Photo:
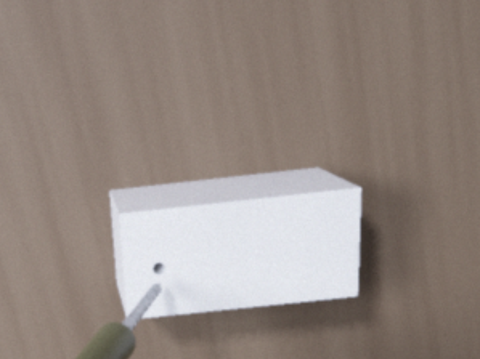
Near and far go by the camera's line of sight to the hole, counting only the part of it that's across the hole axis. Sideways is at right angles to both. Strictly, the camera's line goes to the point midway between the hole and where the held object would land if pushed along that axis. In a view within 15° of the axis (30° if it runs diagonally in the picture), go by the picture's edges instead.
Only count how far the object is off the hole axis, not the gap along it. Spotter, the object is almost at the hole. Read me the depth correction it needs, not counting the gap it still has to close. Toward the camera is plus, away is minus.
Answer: +2 mm
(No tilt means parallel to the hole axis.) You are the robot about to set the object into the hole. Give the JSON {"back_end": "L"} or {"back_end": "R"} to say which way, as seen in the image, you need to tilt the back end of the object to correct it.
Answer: {"back_end": "R"}
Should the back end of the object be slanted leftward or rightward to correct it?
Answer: It should be slanted rightward.
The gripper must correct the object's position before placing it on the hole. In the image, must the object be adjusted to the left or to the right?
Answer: To the right
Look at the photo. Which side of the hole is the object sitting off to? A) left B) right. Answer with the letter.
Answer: A
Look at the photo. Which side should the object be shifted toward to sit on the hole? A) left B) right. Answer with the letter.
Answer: B
